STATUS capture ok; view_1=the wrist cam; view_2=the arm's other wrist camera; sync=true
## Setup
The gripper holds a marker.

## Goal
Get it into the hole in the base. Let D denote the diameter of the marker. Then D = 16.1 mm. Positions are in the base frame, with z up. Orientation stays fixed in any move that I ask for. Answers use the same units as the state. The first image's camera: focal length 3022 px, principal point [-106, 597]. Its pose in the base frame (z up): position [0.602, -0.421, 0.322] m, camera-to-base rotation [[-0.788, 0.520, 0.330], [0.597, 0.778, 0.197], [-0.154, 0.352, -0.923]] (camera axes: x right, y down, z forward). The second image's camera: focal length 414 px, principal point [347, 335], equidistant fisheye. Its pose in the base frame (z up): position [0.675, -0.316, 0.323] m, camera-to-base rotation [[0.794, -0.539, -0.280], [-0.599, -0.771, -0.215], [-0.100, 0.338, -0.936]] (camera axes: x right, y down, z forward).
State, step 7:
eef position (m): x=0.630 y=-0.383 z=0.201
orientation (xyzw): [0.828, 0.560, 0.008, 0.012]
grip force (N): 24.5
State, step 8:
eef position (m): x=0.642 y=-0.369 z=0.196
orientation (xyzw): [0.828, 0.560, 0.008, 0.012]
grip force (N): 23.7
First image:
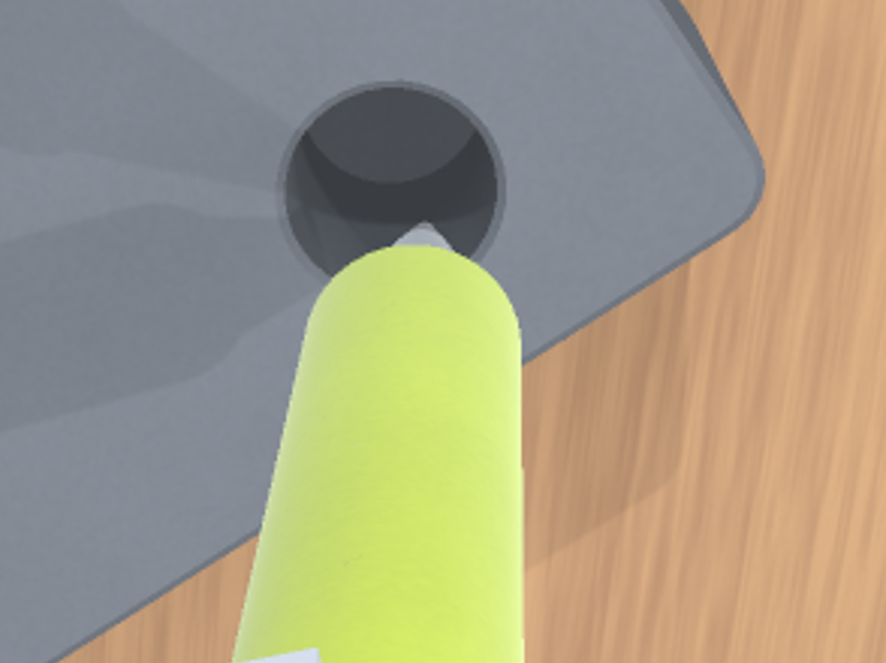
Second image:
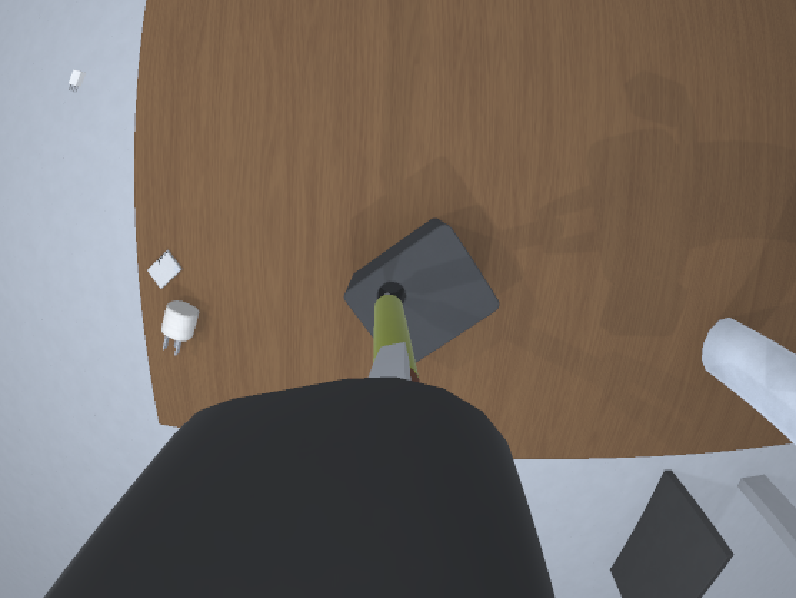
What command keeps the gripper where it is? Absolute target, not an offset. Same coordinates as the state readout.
x=0.642 y=-0.369 z=0.196
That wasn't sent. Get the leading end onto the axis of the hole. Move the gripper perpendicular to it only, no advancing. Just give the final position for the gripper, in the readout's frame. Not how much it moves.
x=0.643 y=-0.373 z=0.196
